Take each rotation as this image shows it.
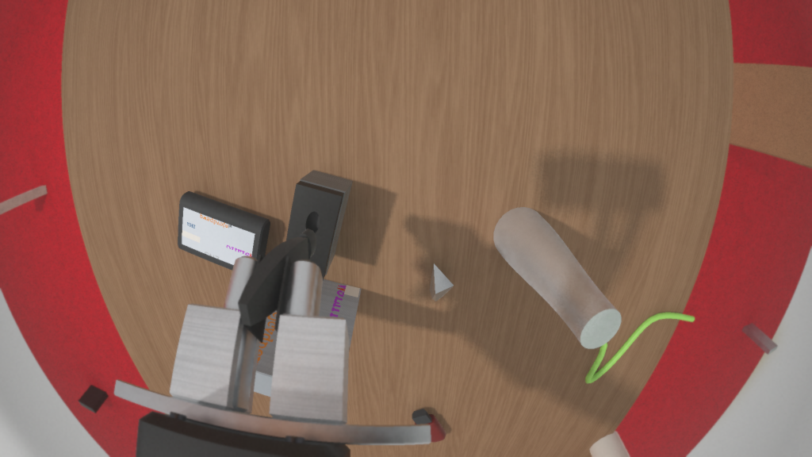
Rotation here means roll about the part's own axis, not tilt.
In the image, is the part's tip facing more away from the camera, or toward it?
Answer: away
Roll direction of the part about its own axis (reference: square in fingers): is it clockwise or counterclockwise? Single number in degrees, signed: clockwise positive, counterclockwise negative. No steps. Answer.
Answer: 0
